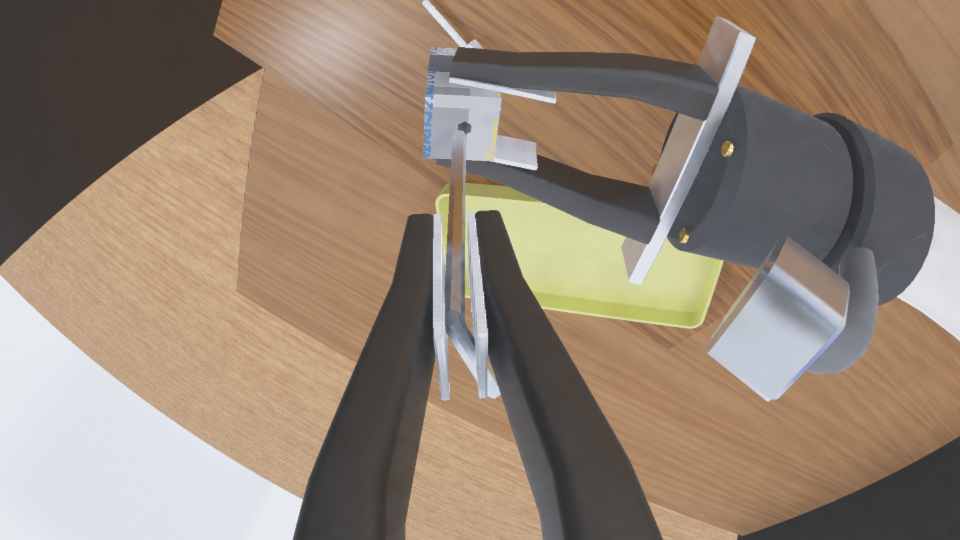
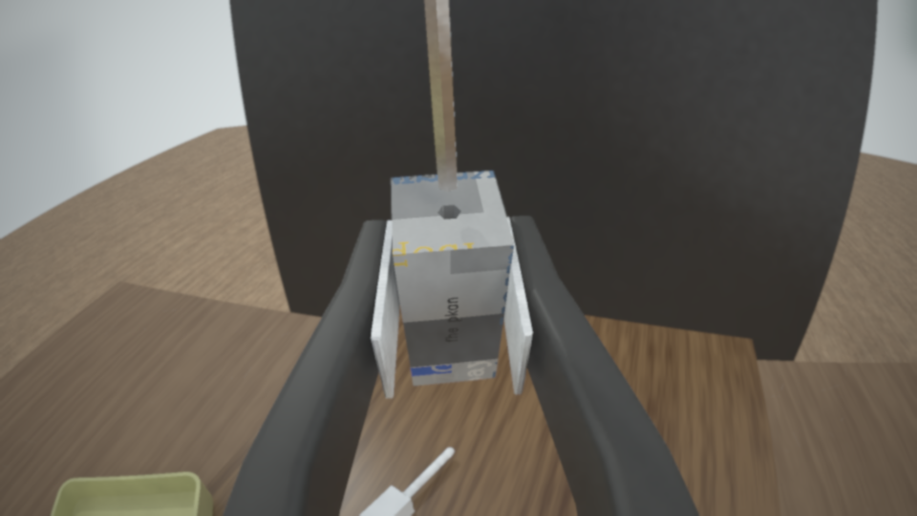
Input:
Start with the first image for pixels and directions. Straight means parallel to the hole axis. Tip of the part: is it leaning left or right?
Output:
Right.
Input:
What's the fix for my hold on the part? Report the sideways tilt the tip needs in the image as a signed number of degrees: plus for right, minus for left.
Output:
-2°
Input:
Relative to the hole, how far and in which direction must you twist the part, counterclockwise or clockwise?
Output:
Twist it 24° clockwise.
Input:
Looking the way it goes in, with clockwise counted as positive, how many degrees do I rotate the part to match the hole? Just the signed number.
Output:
+24
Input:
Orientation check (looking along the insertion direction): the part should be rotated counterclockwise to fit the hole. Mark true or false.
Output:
False
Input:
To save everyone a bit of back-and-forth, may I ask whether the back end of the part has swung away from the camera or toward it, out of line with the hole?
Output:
Away
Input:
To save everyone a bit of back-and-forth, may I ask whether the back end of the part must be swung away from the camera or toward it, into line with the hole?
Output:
Toward
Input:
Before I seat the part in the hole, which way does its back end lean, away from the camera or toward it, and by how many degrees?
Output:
Away from the camera, by 2 degrees.
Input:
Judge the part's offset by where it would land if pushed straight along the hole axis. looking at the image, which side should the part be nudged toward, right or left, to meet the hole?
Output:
right
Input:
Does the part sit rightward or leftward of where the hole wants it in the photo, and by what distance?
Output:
Leftward, 1.6 mm
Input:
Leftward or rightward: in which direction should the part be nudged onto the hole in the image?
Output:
Rightward
